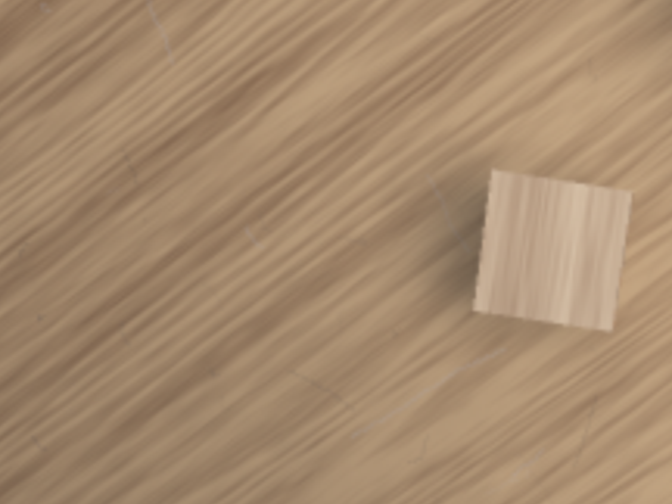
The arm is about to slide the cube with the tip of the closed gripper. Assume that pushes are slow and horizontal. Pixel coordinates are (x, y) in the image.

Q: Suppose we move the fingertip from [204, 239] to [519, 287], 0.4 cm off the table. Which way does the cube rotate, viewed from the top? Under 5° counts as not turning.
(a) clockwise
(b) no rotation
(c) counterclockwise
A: c
